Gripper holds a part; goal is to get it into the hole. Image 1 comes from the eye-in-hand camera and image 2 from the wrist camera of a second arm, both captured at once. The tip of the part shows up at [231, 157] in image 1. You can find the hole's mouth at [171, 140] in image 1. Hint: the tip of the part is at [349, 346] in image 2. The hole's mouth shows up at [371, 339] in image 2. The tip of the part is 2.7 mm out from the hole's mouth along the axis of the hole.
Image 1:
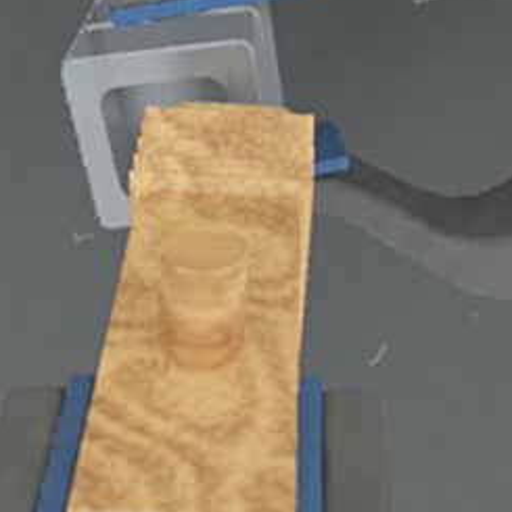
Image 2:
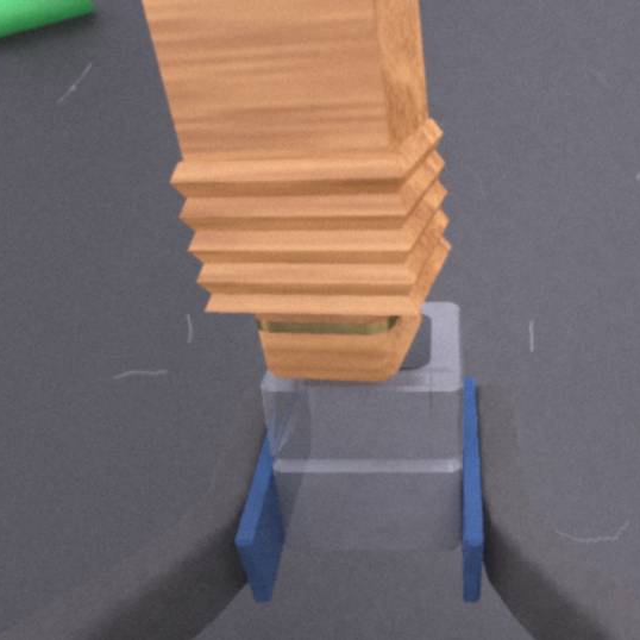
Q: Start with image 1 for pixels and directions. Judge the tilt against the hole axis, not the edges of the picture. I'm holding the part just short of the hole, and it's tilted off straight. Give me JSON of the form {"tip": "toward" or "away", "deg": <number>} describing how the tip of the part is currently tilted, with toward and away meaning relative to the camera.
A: {"tip": "toward", "deg": 4}
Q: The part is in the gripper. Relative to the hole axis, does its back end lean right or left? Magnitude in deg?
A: 2 degrees right
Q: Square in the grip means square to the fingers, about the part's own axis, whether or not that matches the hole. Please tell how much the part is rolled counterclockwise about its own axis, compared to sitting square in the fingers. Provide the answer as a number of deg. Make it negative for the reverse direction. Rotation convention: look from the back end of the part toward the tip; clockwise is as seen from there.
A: -4
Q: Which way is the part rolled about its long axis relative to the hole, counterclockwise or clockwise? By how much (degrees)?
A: 11 degrees clockwise
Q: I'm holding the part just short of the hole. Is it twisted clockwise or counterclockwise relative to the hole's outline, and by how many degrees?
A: Clockwise, 11 degrees.
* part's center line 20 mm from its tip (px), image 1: [219, 266]
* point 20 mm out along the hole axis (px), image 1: [145, 232]
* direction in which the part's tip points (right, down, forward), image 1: [0.04, -0.60, 0.80]
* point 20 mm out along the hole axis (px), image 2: [361, 165]
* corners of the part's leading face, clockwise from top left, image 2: [314, 317], [422, 319], [392, 382], [266, 377]
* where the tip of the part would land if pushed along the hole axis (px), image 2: [350, 368]
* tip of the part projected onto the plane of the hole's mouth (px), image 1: [233, 146]
